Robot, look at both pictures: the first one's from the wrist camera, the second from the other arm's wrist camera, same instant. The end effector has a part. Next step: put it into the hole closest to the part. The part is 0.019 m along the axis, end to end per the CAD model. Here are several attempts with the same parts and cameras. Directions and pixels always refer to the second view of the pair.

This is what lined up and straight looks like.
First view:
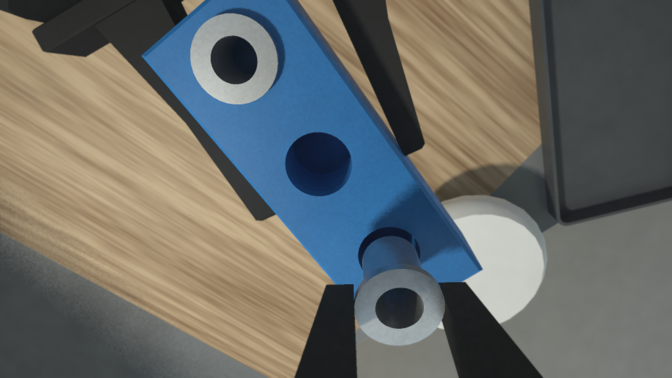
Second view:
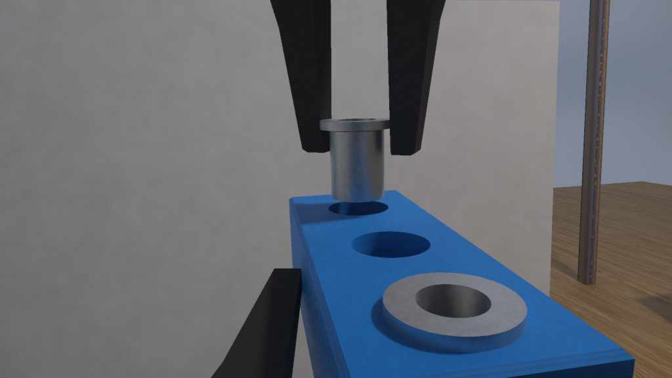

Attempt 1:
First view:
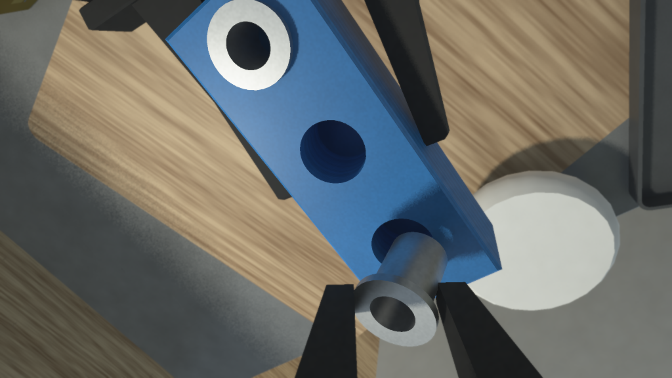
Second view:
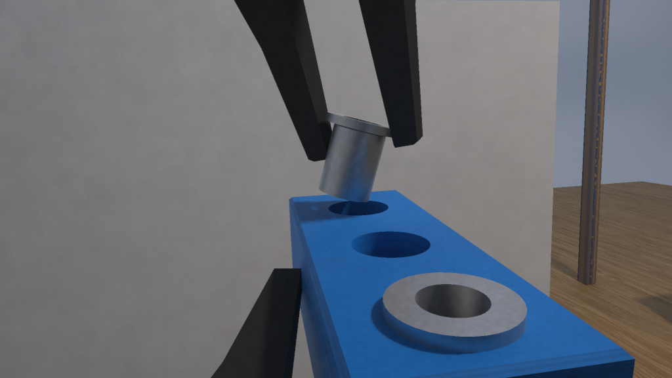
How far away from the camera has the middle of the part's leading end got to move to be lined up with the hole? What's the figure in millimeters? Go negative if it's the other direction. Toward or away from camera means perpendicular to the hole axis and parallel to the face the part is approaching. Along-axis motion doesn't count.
-1.7

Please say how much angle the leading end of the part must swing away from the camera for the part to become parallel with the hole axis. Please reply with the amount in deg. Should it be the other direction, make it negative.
1

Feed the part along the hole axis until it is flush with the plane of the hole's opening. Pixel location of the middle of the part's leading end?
(344, 206)

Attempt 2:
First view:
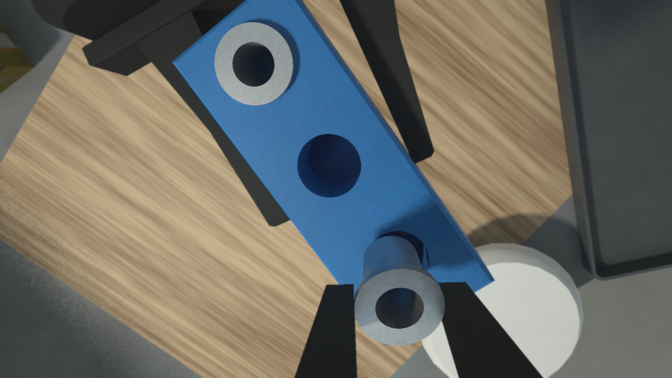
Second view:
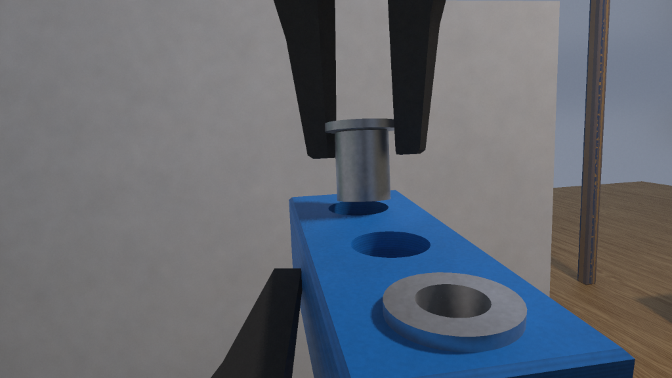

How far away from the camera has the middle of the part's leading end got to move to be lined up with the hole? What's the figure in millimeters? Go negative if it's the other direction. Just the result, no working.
1.5

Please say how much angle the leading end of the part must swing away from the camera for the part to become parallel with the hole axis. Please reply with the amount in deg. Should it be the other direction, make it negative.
9

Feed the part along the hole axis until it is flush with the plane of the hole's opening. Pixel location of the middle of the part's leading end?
(364, 208)

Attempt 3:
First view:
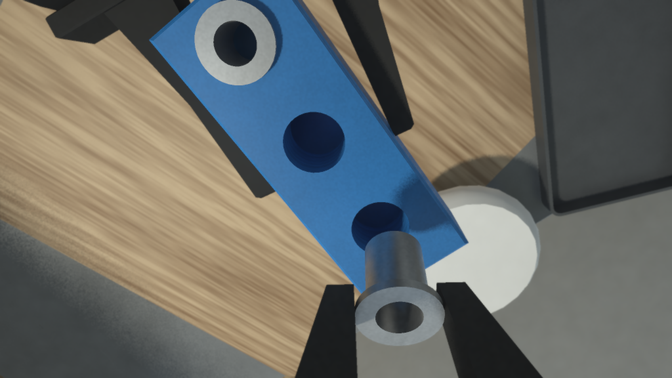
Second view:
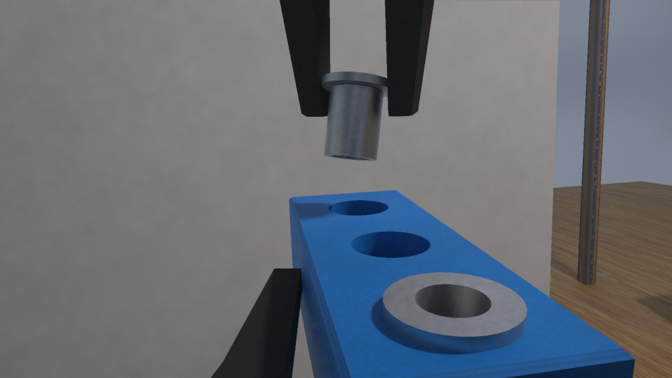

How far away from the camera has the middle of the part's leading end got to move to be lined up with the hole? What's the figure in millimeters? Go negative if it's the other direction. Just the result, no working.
-1.0

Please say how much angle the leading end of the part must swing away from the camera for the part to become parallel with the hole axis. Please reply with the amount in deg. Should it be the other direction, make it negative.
13

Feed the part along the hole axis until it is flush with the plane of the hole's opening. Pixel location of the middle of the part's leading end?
(351, 206)
